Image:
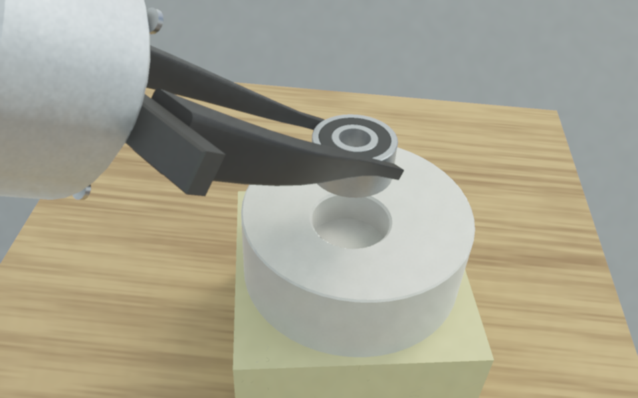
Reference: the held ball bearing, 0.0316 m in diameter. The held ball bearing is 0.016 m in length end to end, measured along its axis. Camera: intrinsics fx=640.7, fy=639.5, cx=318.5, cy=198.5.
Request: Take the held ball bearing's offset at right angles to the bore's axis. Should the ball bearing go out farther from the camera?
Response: Yes
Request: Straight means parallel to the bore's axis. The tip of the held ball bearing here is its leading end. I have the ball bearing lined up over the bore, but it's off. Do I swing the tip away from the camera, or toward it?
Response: Away from the camera.
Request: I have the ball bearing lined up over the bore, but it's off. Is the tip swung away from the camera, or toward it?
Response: Toward the camera.
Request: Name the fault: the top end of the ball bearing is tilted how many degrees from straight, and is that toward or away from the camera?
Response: 2 degrees away from the camera
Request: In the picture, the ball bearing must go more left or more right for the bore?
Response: More right
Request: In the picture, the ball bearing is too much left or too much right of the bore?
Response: Too much left
